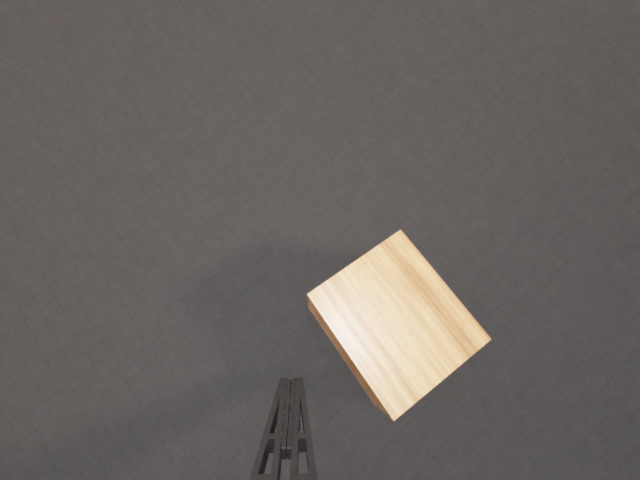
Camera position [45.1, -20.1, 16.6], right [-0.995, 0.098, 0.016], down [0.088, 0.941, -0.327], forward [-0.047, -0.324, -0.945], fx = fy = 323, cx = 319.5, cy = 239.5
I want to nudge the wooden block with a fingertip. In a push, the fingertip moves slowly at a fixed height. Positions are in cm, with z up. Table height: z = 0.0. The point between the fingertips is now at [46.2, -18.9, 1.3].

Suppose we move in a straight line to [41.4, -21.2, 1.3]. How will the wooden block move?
It slides along with almost no turn.
